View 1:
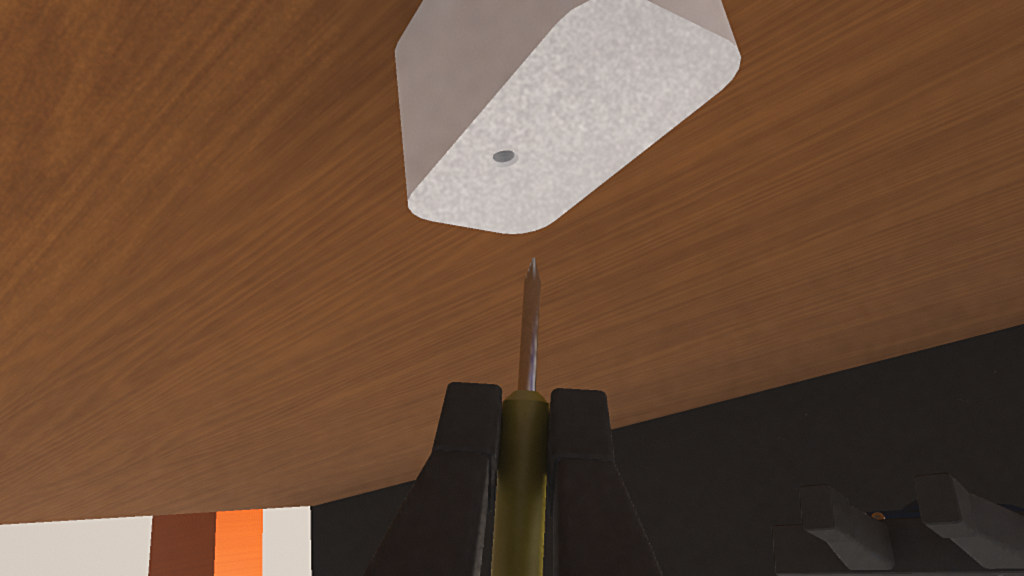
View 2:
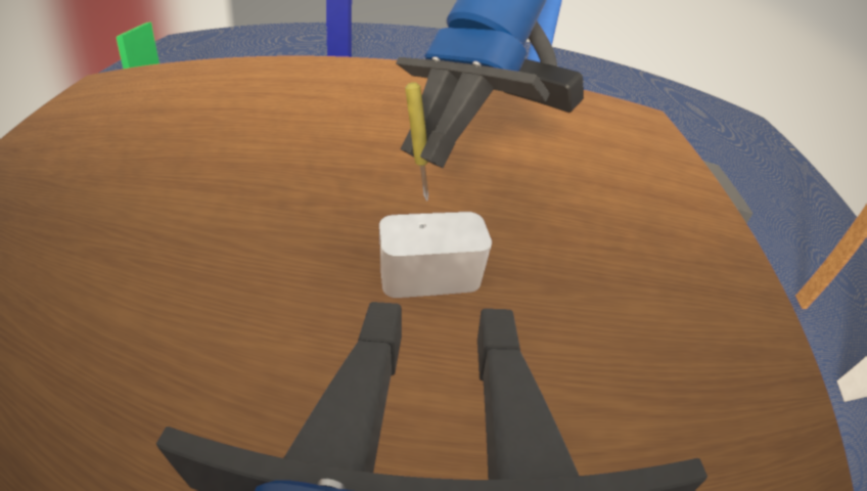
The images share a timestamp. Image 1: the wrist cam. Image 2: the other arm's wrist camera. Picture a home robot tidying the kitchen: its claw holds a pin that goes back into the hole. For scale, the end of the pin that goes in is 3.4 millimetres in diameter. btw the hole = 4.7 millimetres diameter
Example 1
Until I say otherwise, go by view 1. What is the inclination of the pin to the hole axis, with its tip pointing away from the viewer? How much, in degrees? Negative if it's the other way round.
-3
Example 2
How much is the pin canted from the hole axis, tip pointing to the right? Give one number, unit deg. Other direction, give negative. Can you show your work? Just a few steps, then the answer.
Tip at (533, 258)
50 mm back along its center line: (519, 529)
If it were straight, that would be at (578, 527)
The difference has a component of 59.7 px to the left
At about 5.9 px/mm, that's 59.7 / 5.9 = 10.1 mm
Its back end leans asin(10.1 / 50) = 12° that way, so its tip points to the right
Final answer: +12
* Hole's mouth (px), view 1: (504, 159)
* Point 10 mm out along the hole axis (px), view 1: (510, 200)
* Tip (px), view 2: (427, 200)
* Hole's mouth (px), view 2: (422, 225)
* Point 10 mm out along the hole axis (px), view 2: (422, 214)
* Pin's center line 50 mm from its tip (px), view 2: (418, 128)
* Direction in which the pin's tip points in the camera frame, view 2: [0.10, 0.78, 0.62]
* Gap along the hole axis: 23.5 mm
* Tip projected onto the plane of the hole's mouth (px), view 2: (424, 227)
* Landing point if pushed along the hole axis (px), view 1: (517, 157)
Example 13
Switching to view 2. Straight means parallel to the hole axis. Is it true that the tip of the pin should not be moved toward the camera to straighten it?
Yes
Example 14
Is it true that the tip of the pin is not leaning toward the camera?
No
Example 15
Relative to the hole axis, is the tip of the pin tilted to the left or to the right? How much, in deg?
Right, 11°
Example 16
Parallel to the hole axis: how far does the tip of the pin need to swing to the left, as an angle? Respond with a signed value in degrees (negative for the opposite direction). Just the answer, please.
+11
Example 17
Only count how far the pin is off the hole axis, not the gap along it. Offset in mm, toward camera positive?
2.0 mm
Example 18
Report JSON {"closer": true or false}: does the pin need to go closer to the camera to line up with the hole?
{"closer": false}
